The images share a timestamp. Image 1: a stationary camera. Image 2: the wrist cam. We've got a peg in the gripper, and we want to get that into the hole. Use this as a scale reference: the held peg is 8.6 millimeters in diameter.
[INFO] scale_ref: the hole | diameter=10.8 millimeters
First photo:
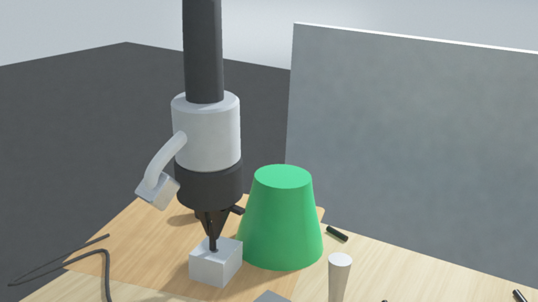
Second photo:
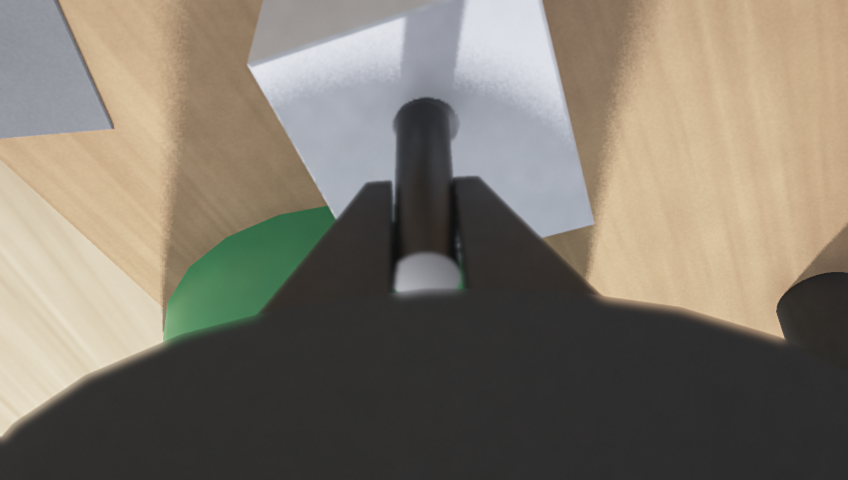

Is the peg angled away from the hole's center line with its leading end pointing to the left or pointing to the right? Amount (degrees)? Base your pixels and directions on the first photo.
right, 1°

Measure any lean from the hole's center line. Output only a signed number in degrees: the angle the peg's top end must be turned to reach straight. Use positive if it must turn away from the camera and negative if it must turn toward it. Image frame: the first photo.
3

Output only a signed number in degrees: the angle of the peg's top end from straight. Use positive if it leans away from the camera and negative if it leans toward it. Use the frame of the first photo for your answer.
-3

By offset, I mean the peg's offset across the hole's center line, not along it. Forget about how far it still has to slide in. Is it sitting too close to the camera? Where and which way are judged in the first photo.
Yes

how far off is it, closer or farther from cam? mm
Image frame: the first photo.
closer, 2.2 mm

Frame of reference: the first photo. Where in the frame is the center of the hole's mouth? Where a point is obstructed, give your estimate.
(213, 250)

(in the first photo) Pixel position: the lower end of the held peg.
(212, 249)

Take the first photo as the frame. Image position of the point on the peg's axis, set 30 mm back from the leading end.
(212, 228)

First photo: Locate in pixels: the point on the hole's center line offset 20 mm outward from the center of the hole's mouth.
(214, 236)

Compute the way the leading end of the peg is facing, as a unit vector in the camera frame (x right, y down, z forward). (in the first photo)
[-0.03, 0.90, 0.43]

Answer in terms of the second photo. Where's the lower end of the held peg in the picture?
(423, 125)

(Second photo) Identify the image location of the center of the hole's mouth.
(425, 125)

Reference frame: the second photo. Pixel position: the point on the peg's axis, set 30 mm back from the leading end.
(425, 248)

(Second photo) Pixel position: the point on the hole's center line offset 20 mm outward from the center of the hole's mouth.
(431, 204)

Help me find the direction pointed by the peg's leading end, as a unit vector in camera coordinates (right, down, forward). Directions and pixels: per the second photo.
[-0.01, -0.66, 0.75]

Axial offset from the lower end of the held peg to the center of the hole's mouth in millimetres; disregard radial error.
3.4 mm

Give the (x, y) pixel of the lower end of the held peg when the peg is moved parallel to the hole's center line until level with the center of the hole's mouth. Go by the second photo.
(422, 113)

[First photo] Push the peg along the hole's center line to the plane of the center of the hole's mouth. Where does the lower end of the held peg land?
(212, 251)

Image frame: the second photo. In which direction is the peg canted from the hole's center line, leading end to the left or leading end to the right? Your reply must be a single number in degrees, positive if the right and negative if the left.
+1

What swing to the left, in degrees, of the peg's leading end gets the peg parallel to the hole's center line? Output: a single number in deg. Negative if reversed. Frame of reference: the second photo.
+1

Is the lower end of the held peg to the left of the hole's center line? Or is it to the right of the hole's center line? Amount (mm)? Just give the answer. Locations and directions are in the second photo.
left, 0.5 mm
